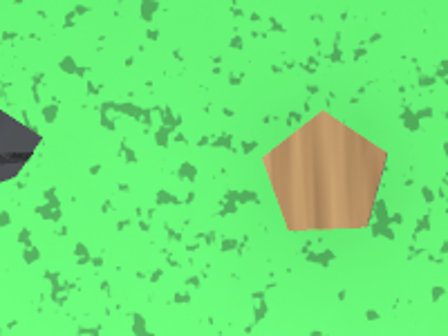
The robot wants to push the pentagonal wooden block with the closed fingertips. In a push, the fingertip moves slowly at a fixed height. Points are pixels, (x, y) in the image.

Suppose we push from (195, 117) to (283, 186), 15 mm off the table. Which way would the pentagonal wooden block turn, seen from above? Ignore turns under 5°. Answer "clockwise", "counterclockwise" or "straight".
counterclockwise
